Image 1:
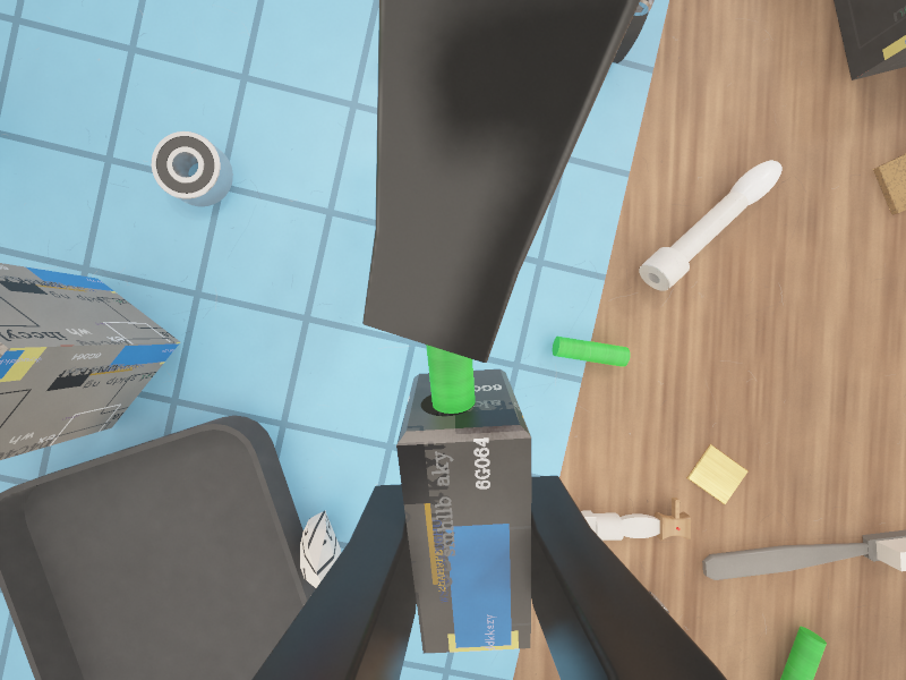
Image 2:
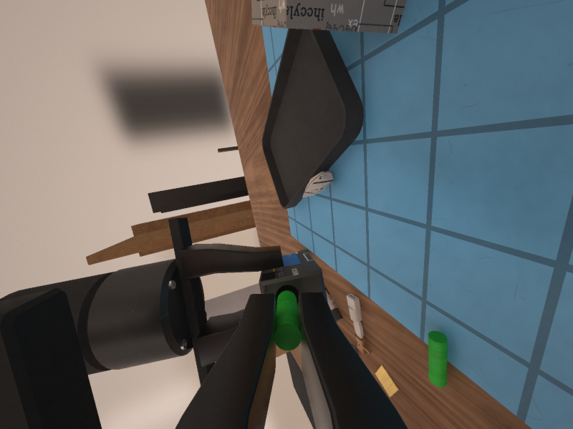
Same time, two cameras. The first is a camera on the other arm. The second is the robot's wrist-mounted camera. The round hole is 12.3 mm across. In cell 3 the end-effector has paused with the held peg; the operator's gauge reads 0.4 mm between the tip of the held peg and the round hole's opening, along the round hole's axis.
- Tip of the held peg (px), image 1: (453, 401)
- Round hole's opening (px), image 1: (447, 402)
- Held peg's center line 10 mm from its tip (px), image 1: (450, 360)
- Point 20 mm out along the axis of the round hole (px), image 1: (441, 315)
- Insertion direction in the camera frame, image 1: [0.06, 0.95, 0.29]
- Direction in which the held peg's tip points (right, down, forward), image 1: [0.08, 0.94, 0.33]
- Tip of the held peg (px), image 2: (286, 300)
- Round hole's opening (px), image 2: (287, 297)
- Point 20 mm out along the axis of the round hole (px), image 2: (290, 315)
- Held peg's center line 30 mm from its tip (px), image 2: (287, 332)
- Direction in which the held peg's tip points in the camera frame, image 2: [-0.01, 0.00, 1.00]
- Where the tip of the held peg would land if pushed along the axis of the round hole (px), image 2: (286, 299)
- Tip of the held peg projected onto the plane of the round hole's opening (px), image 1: (453, 403)
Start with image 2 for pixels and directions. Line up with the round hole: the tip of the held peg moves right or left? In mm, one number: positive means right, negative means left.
1
